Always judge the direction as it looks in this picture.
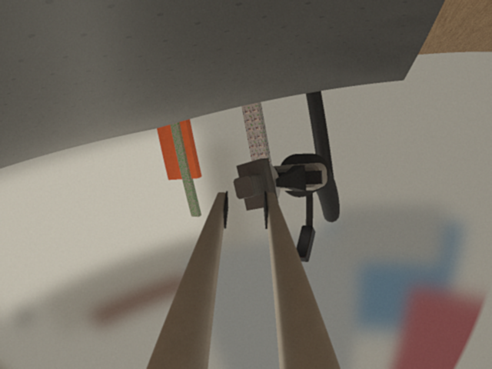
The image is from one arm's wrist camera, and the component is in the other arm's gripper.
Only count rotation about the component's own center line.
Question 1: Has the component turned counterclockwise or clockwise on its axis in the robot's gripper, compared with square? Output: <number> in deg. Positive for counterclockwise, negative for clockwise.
10
